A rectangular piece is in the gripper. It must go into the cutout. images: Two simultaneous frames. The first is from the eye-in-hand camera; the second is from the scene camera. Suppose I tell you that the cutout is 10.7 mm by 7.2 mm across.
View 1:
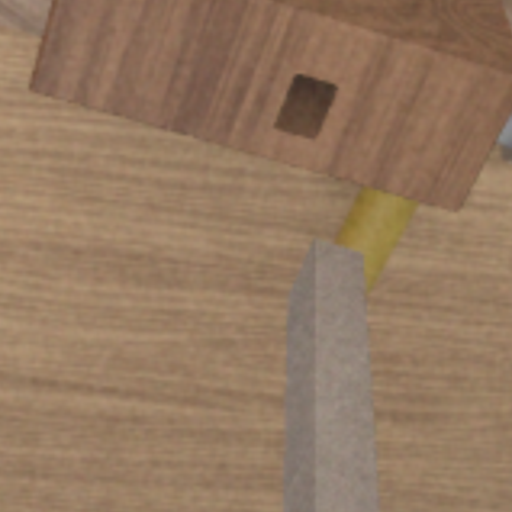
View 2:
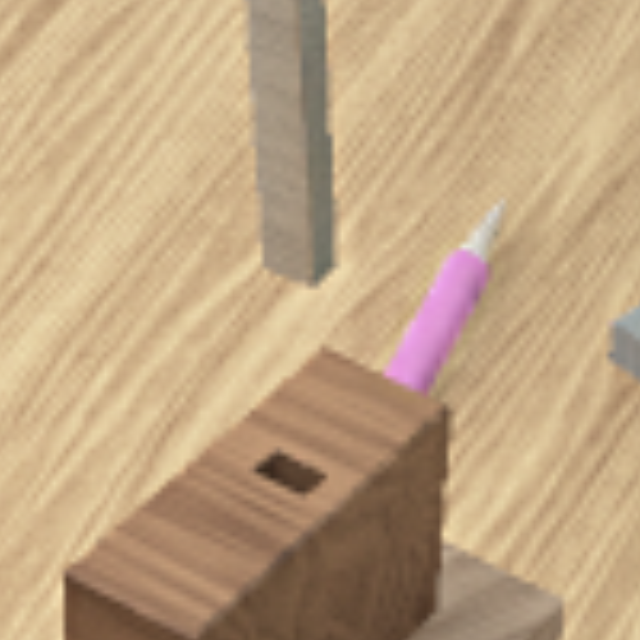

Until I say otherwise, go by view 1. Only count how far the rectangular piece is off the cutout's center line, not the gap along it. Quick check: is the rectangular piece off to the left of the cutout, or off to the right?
It's off to the right.
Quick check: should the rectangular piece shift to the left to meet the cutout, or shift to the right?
It should shift to the left.
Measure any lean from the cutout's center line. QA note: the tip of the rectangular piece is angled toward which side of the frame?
Right
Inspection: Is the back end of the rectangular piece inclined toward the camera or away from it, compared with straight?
The back end is inclined 4° toward the camera.
